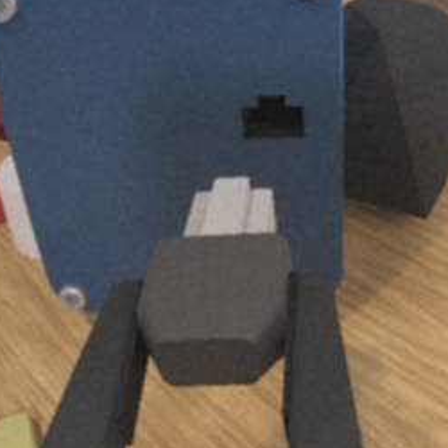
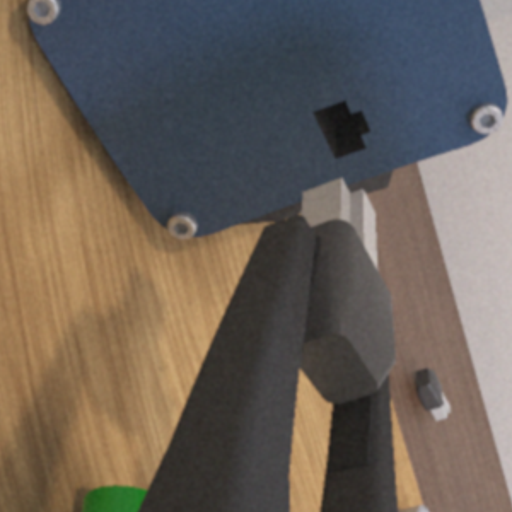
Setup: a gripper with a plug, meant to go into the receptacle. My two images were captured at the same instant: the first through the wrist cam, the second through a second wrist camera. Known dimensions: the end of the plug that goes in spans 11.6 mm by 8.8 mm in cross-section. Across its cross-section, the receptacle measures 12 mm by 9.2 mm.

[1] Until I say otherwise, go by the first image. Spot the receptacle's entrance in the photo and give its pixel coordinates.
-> (272, 122)
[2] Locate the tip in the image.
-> (236, 208)
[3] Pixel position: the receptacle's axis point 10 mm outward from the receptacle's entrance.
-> (268, 146)
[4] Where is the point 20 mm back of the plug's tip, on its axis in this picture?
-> (220, 289)
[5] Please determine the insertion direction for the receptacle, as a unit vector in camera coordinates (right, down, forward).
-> [-0.04, -0.68, 0.73]
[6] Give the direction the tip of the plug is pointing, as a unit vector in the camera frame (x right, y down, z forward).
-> [-0.04, -0.68, 0.73]
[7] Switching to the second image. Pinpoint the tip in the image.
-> (337, 211)
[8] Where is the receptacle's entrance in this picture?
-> (339, 130)
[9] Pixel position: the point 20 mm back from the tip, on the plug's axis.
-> (335, 295)
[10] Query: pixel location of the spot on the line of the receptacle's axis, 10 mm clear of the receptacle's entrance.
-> (338, 156)
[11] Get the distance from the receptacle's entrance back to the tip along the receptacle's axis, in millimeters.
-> 33
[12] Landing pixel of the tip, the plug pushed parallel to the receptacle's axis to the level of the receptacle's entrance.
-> (341, 114)
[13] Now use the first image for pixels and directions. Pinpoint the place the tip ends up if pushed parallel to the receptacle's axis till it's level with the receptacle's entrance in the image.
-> (255, 116)
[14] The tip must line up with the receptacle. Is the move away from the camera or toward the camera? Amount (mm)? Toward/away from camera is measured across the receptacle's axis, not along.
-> 1 mm away
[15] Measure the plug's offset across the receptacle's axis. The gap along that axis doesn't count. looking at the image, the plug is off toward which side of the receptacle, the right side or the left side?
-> the left side
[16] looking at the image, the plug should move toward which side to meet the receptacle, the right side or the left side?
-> the right side
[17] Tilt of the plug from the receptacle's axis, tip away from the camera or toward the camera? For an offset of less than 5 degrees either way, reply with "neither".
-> neither
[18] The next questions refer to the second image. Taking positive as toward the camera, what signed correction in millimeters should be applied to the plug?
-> -4 mm
